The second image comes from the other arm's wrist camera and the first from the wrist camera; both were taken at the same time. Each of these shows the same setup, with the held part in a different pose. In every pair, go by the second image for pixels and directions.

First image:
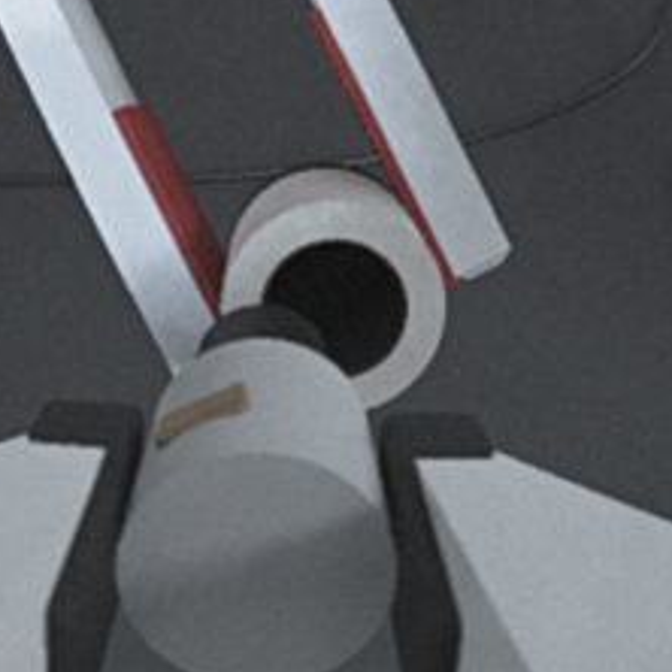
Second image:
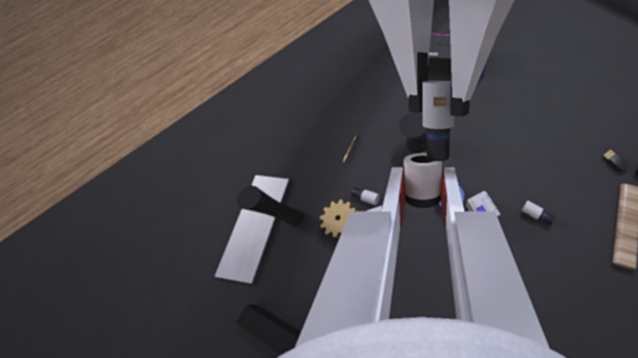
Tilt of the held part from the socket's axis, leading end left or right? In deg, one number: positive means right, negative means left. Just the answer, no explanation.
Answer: 0

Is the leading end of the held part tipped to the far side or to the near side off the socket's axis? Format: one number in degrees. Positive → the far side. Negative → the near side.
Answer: 0

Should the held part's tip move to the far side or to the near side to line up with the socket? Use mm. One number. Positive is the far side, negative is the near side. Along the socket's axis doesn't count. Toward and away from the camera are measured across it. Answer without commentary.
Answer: -2.1

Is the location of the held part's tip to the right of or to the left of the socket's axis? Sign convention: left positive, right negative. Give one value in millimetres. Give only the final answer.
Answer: -8.3

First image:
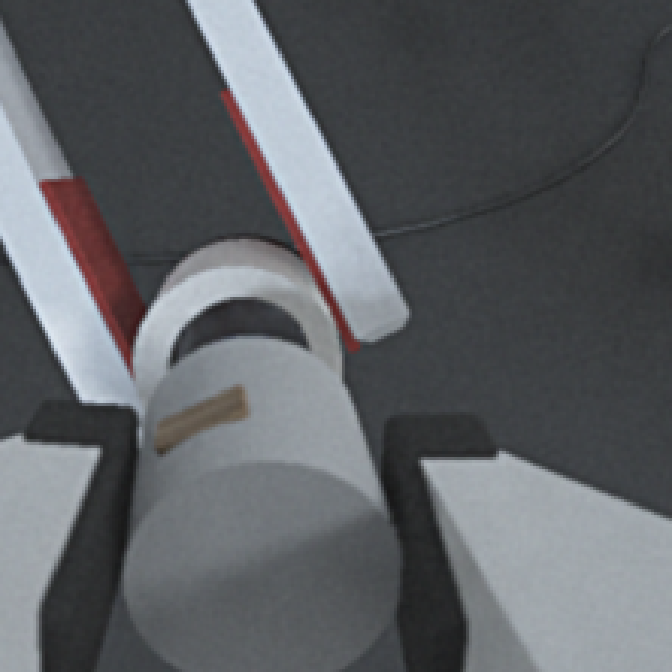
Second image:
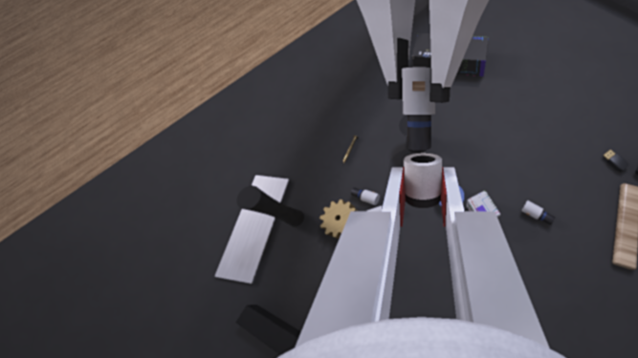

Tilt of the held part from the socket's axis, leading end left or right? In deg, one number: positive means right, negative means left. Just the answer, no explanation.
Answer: 0

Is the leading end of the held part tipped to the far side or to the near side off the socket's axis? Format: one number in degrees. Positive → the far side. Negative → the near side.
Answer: -7

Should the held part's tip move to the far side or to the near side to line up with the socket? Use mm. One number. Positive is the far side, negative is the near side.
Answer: 2.3

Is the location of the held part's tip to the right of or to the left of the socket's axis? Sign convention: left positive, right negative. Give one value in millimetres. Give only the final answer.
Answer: 1.9

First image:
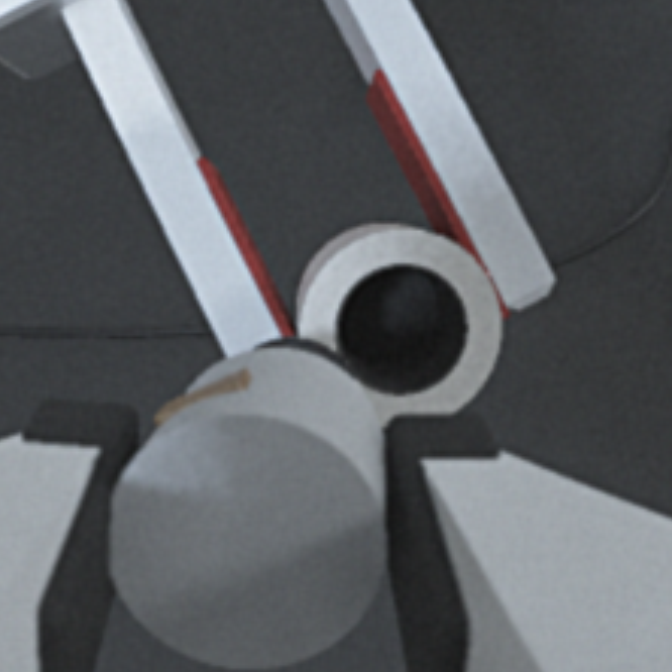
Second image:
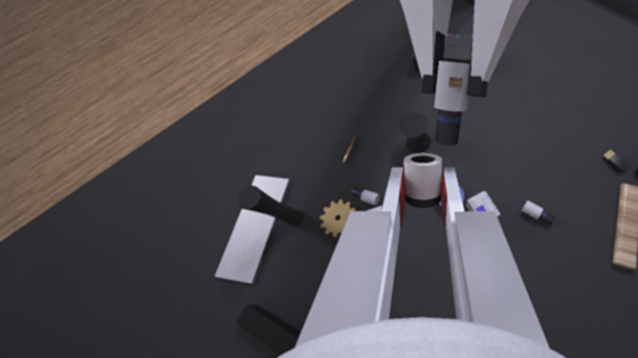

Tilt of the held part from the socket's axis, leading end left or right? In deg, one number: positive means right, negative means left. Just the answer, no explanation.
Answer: -5

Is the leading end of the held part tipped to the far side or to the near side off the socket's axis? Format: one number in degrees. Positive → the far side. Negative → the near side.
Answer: 0

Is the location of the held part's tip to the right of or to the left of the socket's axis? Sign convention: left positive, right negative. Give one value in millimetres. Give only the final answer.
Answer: -12.6
